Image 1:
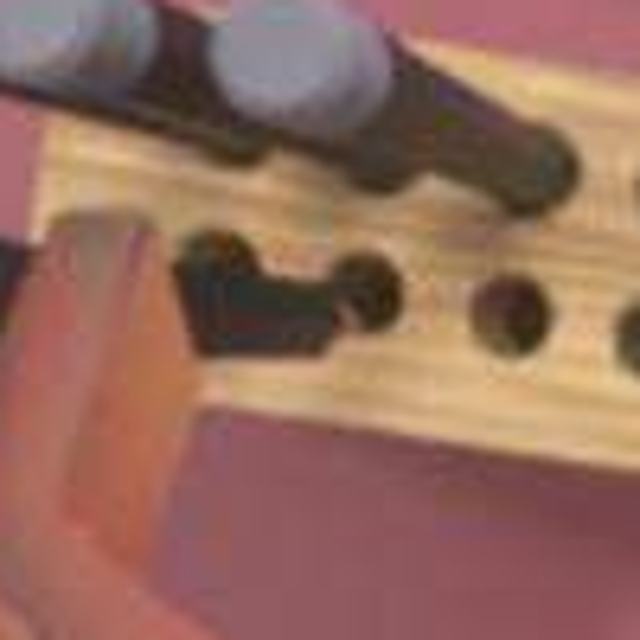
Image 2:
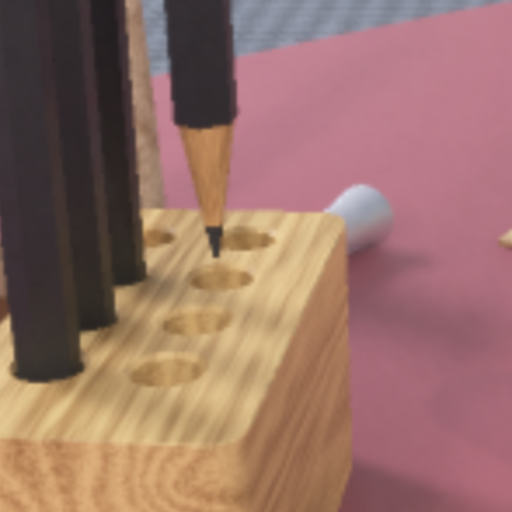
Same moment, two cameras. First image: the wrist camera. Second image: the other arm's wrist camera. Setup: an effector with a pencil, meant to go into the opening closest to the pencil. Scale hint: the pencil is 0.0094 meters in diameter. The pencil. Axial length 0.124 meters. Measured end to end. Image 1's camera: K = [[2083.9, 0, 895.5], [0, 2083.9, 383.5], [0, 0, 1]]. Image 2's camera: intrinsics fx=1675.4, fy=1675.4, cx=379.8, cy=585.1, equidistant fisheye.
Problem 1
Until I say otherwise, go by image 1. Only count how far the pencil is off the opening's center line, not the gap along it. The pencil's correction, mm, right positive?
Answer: -2 mm
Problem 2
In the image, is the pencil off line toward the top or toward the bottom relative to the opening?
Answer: Toward the bottom
